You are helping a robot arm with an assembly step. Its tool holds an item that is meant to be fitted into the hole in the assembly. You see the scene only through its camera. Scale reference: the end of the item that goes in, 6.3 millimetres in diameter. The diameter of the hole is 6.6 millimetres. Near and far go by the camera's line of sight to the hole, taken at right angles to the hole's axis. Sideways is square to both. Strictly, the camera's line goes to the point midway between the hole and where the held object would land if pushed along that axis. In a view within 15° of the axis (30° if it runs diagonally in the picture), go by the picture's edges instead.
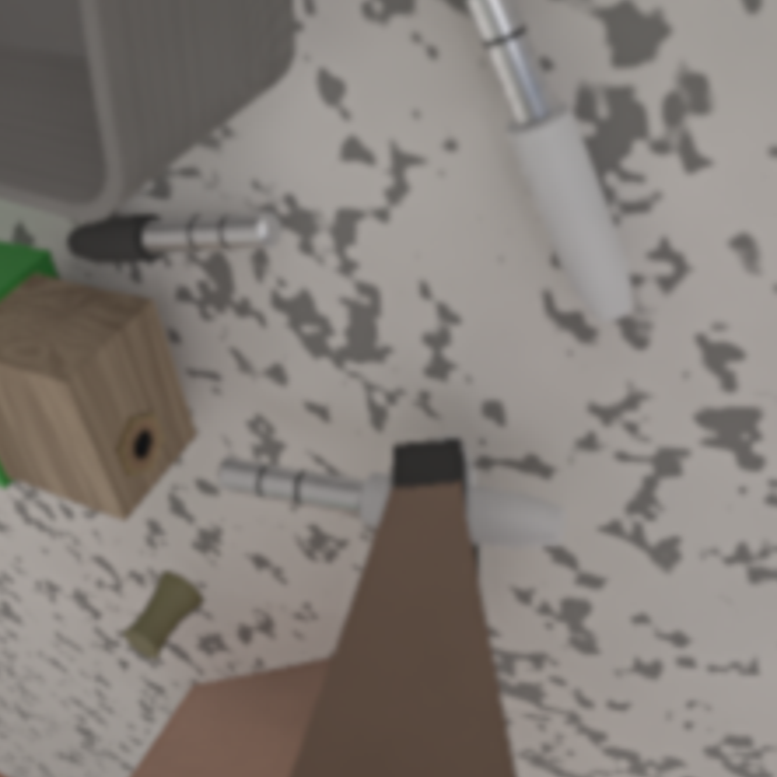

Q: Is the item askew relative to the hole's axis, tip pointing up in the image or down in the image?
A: down

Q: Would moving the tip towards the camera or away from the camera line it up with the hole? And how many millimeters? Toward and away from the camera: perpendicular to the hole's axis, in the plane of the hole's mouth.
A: away, 4.5 mm

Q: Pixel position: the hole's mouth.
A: [142, 444]

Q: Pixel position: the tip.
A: [223, 472]

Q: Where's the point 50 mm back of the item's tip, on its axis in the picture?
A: [483, 516]

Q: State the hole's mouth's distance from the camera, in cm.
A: 19.6 cm

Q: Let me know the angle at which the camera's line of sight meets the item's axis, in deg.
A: 58.8°

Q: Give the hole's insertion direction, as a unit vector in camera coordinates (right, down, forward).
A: [-0.93, -0.09, 0.36]

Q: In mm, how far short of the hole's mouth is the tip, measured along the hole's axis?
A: 22.8 mm

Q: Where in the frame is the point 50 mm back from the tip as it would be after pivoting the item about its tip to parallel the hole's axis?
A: [478, 536]

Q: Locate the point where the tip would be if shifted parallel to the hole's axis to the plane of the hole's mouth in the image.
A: [128, 444]

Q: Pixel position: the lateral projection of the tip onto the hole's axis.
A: [236, 471]
